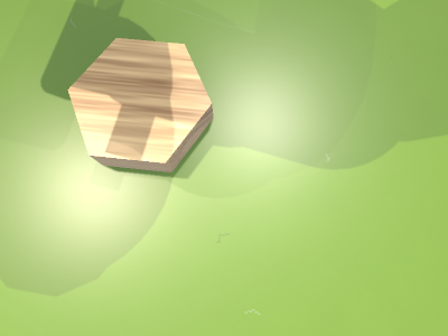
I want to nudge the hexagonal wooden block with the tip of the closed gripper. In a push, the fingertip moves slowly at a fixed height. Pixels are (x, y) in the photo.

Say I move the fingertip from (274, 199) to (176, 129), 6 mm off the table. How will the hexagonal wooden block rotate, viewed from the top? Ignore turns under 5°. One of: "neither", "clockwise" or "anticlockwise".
neither

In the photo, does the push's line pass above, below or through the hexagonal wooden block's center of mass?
Through it

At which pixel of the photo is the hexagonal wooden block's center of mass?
(143, 104)

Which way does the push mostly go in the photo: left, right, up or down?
left
